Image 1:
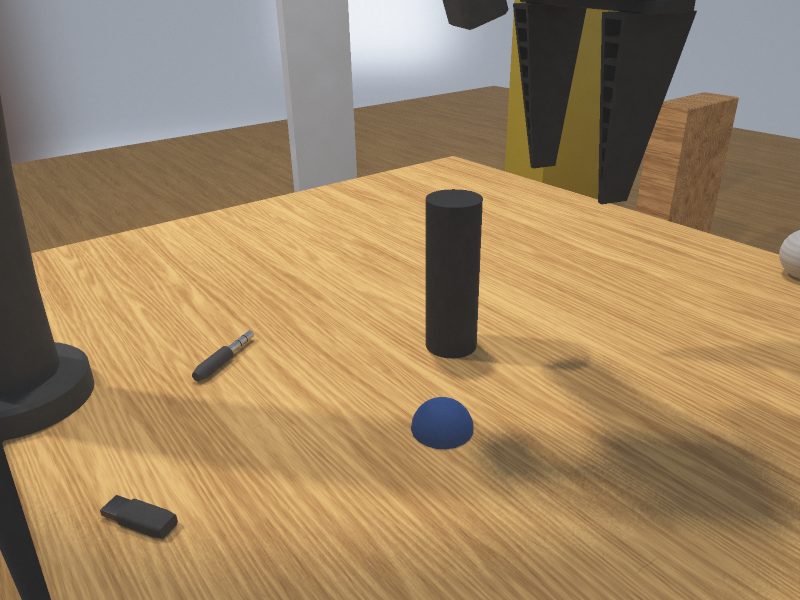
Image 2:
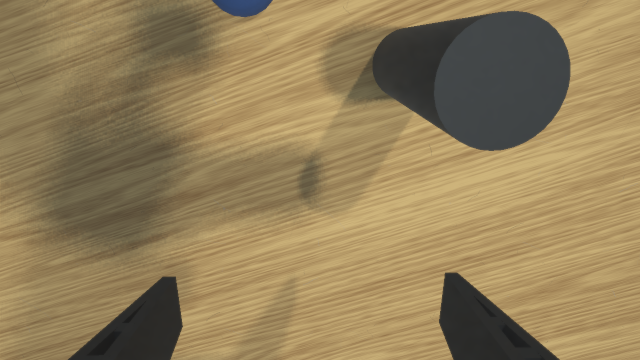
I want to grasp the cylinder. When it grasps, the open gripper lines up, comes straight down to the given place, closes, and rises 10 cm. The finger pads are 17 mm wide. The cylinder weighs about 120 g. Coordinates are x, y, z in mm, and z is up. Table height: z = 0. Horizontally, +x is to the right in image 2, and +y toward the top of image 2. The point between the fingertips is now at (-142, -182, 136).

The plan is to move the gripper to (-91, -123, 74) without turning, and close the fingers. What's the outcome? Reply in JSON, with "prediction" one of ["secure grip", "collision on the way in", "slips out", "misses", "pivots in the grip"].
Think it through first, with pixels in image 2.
Open fingertips: (346, 68) and (536, 67)
Their height above the table: 74 mm
Way in: clear.
The fingers overlap it by 43 mm from their tips.
Width at the pads: 39 mm
Once gripped, the pads press on it head-on.
Weight: about 120 g
Center of mass: (438, 71), 2 mm horizontally from the middle of where it's gripped
The pads can hold that.
Answer: {"prediction": "secure grip"}

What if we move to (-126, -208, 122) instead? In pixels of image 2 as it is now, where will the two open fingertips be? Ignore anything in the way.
(250, 337) and (467, 333)

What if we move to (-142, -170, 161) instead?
(136, 324) and (483, 318)
